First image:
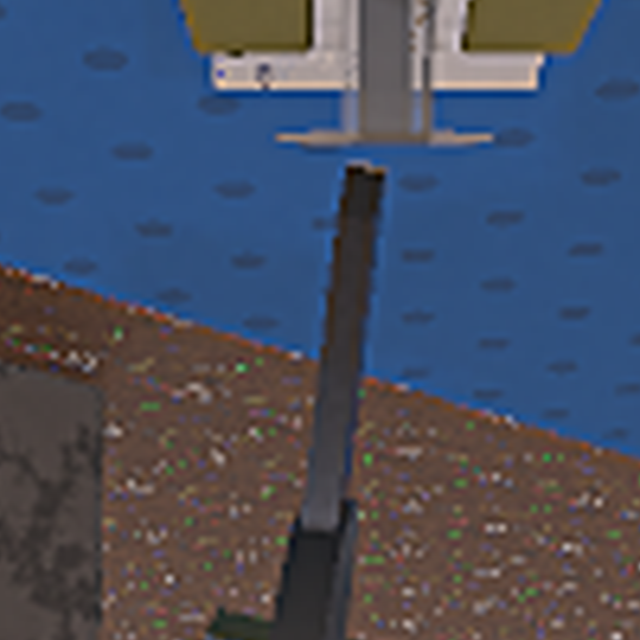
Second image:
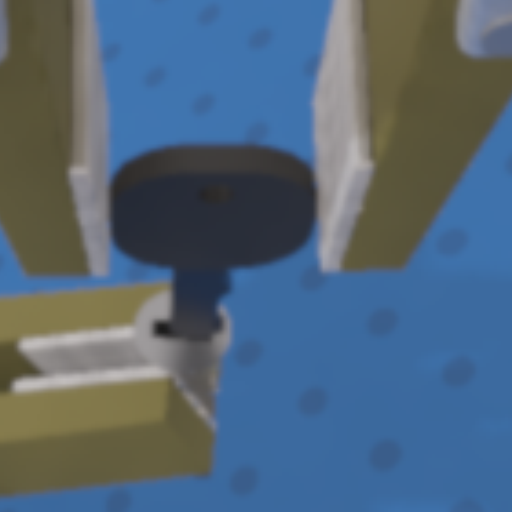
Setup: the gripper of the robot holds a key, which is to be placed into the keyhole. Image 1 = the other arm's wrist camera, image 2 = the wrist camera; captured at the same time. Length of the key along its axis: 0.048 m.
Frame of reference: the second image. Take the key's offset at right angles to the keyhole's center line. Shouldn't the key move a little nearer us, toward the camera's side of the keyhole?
No
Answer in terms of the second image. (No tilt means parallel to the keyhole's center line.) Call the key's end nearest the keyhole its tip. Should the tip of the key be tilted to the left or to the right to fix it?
The tip should be tilted to the right.
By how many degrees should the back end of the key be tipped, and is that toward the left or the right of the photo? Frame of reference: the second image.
2°, toward the left.
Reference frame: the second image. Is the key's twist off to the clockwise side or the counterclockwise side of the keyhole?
counterclockwise
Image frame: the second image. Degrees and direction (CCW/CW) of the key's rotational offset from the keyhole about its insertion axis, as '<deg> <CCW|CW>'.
6 CCW
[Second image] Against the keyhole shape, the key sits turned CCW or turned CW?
CCW
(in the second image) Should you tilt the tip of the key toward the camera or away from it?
toward
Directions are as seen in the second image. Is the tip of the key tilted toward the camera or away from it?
away
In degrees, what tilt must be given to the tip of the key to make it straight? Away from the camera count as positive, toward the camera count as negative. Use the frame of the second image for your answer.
-7°
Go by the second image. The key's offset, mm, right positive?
2.2 mm
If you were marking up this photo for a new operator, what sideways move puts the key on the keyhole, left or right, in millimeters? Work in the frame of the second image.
Left, 2.2 mm
